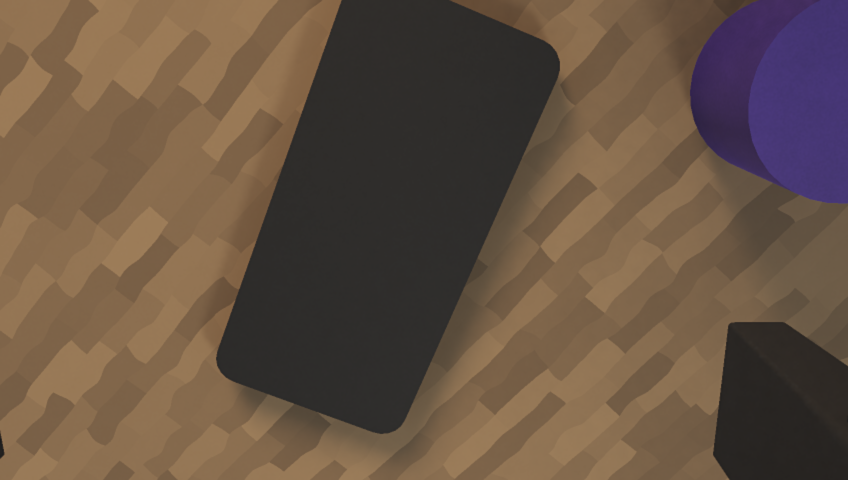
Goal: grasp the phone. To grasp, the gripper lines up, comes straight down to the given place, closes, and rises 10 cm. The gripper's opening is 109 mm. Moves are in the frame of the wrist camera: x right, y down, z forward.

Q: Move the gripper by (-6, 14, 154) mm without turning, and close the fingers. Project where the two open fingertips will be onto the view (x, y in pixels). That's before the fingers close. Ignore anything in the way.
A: (227, 343) and (529, 343)

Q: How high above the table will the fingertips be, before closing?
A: 6 mm

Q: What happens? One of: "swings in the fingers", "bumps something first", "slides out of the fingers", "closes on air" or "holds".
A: bumps something first
